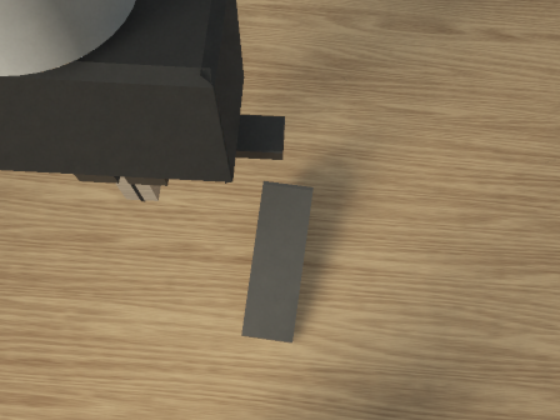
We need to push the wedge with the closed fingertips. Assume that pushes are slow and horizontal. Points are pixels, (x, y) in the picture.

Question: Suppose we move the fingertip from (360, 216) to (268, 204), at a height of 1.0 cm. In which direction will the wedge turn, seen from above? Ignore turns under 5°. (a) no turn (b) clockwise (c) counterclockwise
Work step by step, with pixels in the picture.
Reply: In the picture, it goes mostly left.
The center of mass is at (280, 245).
The push's line passes above the center of mass.
Pushing left, above the center of mass, turns it counterclockwise.
Answer: c
